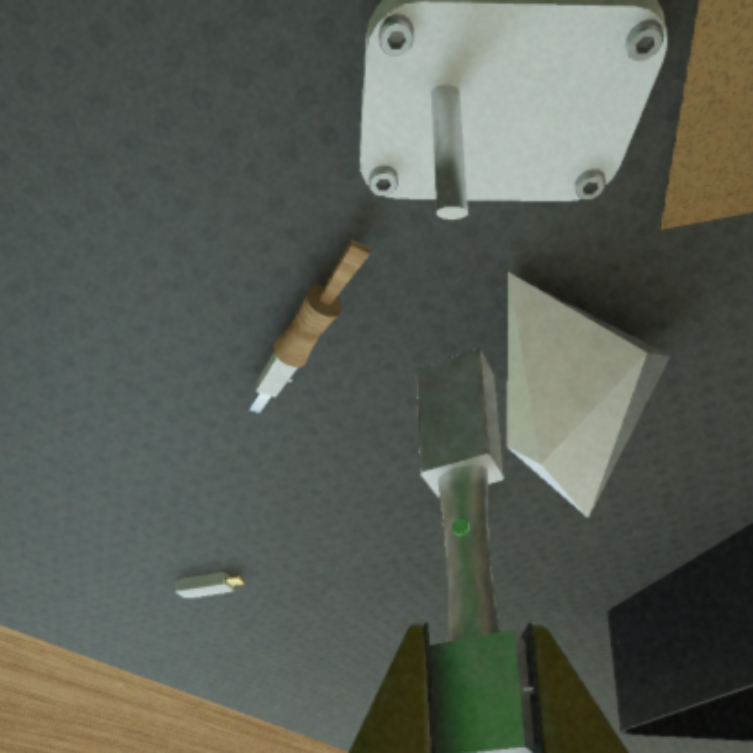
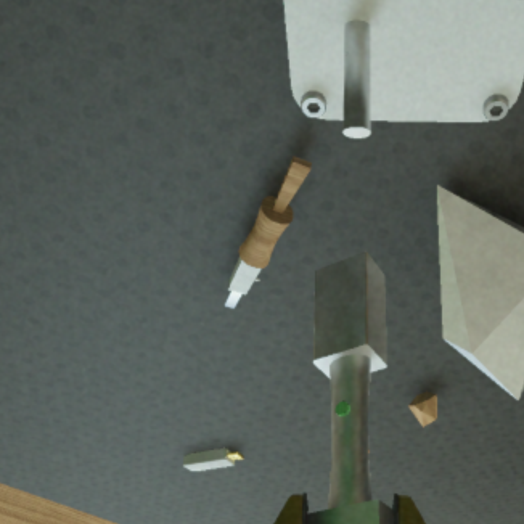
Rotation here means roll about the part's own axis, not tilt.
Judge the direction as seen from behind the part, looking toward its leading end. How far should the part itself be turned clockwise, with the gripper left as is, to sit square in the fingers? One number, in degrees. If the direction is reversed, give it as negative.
29

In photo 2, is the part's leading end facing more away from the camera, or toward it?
Away

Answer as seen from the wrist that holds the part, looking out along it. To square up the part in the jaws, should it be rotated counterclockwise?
No

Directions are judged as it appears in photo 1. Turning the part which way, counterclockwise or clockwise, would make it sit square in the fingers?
Clockwise
